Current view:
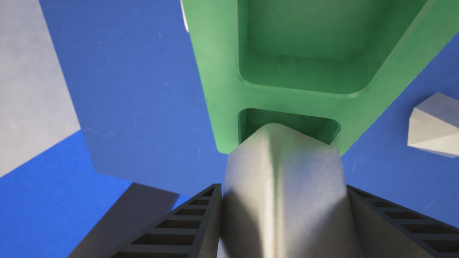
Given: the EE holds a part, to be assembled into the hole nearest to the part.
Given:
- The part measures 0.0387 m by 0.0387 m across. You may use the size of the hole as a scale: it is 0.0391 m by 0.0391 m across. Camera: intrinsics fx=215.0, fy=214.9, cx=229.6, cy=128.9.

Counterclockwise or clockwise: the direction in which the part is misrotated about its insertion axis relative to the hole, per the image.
clockwise
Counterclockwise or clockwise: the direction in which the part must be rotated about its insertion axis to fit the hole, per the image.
counterclockwise
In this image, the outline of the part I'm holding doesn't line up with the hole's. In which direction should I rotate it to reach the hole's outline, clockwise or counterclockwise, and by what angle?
Counterclockwise, 30°.
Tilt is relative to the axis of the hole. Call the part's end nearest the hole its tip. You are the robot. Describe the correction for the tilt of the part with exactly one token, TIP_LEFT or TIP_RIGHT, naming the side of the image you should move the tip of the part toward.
TIP_RIGHT
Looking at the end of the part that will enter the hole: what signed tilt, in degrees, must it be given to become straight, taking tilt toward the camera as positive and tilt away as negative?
3°
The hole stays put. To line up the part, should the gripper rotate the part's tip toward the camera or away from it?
Rotate the tip 3° toward the camera.
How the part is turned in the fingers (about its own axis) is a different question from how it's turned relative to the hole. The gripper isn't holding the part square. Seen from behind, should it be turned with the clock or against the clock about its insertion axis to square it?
It should be turned against the clock.
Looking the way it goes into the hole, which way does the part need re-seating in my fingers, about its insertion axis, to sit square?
Counterclockwise
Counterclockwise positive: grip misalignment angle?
-31°
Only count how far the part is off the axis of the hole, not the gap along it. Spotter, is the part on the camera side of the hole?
No
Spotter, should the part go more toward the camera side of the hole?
Yes
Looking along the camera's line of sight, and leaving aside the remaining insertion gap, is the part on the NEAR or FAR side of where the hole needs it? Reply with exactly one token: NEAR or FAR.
FAR
